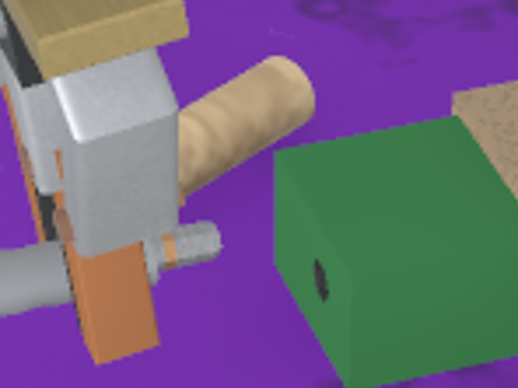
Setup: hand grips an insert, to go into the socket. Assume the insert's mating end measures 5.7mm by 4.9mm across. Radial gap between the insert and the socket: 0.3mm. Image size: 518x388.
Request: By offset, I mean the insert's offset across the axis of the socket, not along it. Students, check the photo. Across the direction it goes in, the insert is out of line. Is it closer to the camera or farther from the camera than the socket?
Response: Closer
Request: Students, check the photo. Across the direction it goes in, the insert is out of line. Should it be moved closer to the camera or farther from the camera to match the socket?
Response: Farther
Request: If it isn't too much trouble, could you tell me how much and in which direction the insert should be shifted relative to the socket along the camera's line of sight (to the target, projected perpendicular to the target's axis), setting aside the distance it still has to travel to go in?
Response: 7 mm away from the camera
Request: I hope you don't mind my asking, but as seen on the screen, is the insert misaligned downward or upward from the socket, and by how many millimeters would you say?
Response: Upward, 9 mm
